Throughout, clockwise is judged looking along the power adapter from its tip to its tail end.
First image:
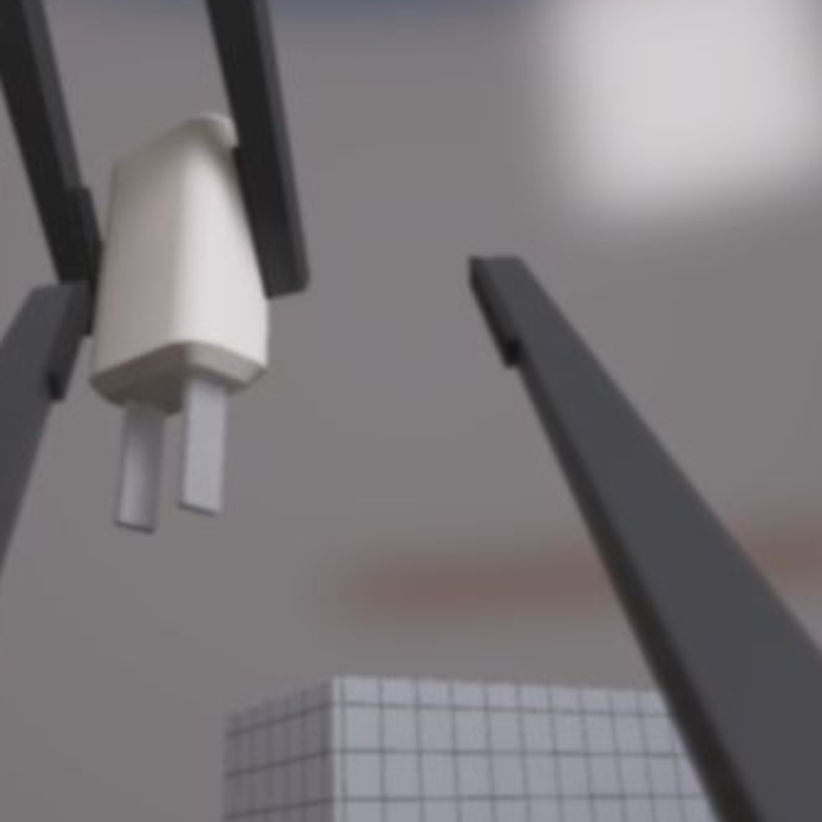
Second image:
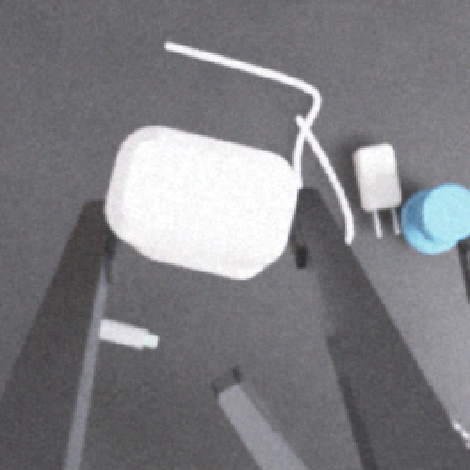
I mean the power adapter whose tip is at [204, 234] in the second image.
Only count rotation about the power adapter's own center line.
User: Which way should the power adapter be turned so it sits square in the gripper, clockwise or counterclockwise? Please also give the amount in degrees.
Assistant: Clockwise, 17 deg
